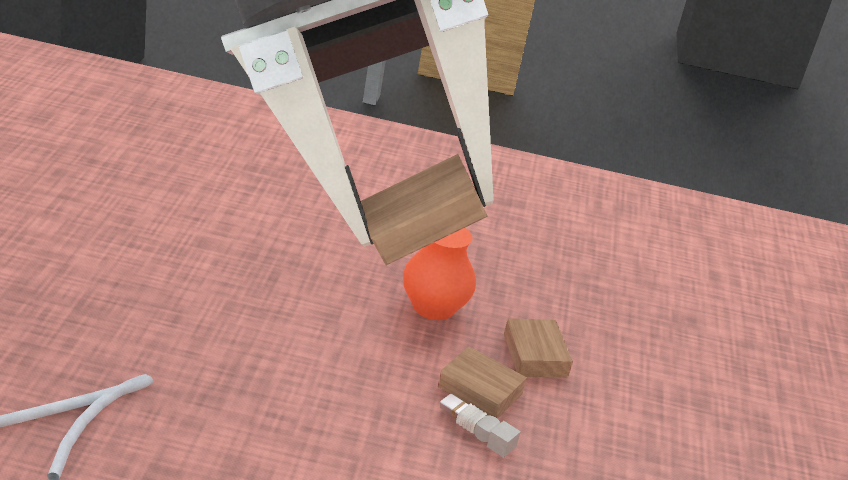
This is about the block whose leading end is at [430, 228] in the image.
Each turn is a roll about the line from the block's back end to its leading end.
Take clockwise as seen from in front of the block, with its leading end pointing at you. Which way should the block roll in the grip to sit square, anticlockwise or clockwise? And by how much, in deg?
8 degrees clockwise
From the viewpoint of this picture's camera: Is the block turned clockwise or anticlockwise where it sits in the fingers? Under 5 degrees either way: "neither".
anticlockwise
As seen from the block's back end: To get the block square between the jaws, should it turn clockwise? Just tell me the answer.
no
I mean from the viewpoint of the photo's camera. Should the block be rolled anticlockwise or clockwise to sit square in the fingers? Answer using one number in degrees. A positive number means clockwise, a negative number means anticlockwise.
8
